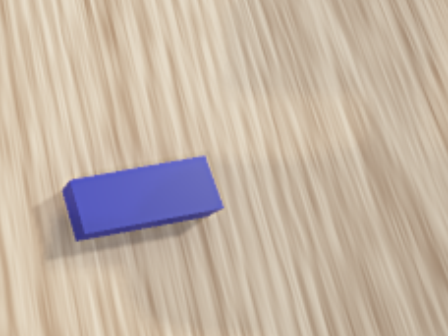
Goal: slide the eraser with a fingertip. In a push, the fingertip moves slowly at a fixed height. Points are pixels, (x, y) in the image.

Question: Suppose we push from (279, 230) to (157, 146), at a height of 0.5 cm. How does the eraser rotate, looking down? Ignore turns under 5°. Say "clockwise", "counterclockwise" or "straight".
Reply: counterclockwise
